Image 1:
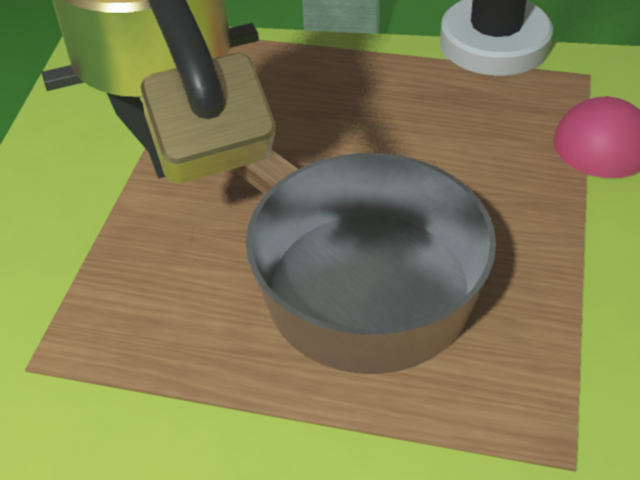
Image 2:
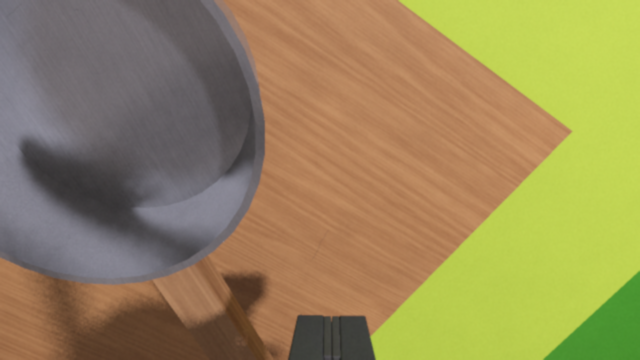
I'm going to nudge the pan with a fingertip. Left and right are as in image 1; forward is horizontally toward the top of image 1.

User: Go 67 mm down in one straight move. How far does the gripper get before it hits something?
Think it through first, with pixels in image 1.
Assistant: Path of the gripper's tip: [174, 165] to [190, 245]
Height above the table: 90 mm to 22 mm
Nothing is in the way.
Answer: All the way
